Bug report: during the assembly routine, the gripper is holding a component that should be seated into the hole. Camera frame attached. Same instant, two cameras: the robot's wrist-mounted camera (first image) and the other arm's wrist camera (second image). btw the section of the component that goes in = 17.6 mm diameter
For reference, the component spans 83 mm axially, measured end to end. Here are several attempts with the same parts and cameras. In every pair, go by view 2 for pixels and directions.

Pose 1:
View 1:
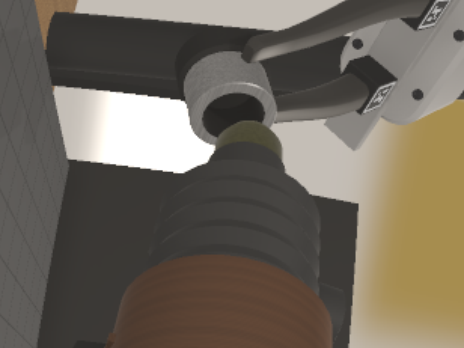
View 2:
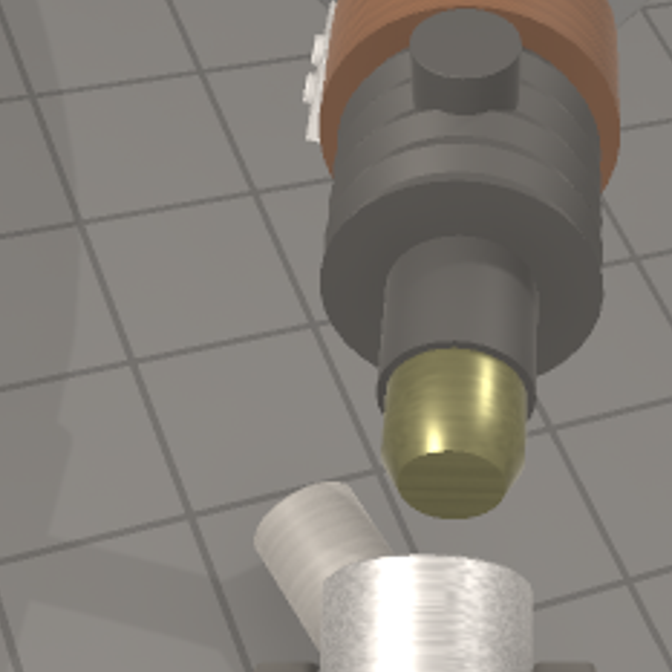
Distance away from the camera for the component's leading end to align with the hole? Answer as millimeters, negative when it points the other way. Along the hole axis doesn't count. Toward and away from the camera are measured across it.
1.7

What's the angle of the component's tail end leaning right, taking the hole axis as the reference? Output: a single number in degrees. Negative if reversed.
2

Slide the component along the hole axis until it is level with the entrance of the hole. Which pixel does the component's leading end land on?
(450, 584)

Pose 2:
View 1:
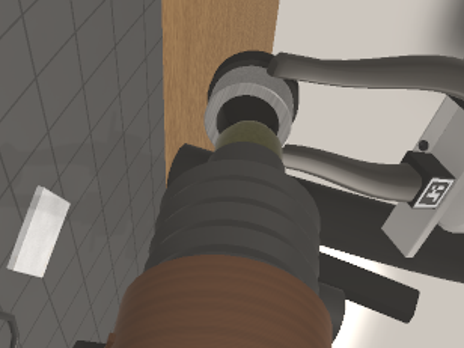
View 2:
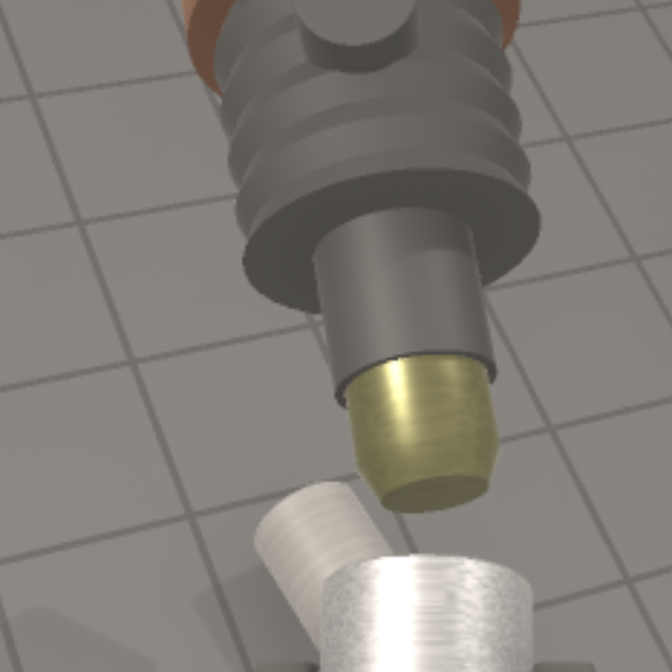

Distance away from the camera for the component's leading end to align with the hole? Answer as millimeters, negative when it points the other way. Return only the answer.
1.6

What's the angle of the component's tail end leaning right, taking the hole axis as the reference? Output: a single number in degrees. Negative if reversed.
-10

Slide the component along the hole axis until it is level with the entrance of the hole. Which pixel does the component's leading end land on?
(434, 584)
